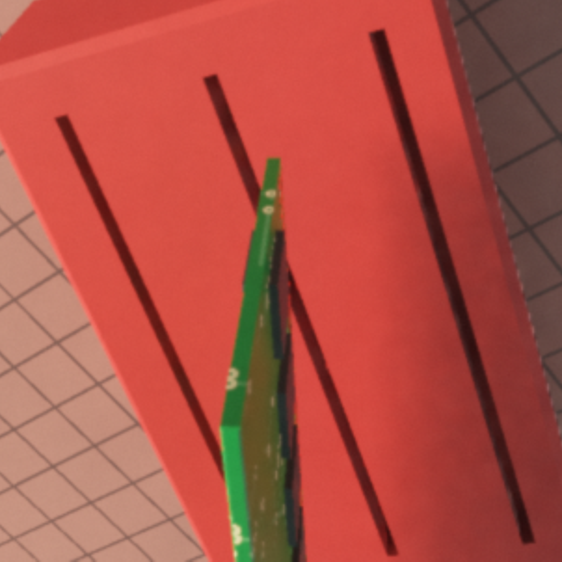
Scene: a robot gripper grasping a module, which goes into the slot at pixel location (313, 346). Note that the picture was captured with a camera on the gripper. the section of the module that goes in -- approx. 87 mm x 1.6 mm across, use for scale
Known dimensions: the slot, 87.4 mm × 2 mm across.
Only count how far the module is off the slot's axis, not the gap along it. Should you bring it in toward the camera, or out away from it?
In toward the camera
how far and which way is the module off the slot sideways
1.8 mm left
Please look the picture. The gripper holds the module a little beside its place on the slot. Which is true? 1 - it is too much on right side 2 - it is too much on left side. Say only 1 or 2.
2
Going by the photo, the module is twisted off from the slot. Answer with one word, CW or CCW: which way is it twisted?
CW
